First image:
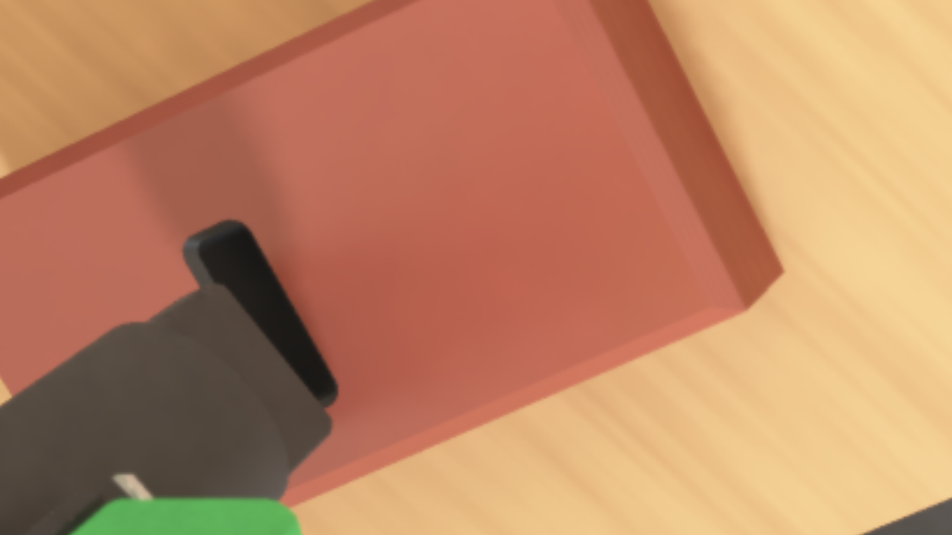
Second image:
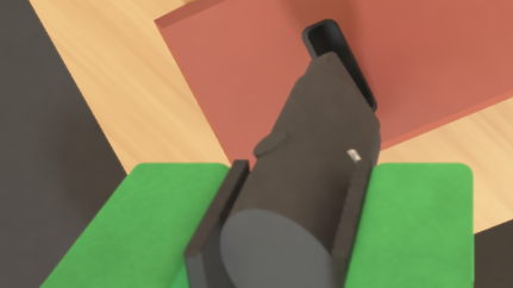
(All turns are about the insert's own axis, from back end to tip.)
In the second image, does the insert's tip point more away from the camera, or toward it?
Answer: away

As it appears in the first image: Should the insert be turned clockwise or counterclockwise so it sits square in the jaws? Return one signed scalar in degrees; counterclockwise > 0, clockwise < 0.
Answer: -27

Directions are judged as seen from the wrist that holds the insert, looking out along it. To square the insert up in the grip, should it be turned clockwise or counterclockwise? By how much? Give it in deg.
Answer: clockwise, 27°
